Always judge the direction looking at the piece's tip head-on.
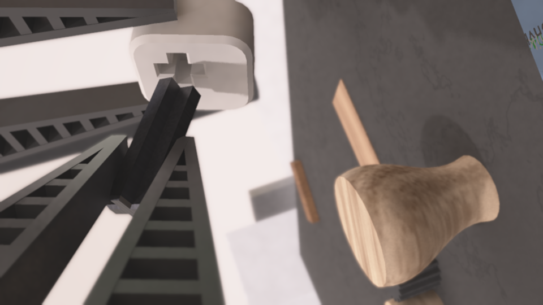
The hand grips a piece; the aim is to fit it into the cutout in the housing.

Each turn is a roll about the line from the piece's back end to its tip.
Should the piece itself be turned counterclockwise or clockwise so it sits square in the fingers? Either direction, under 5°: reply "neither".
Counterclockwise
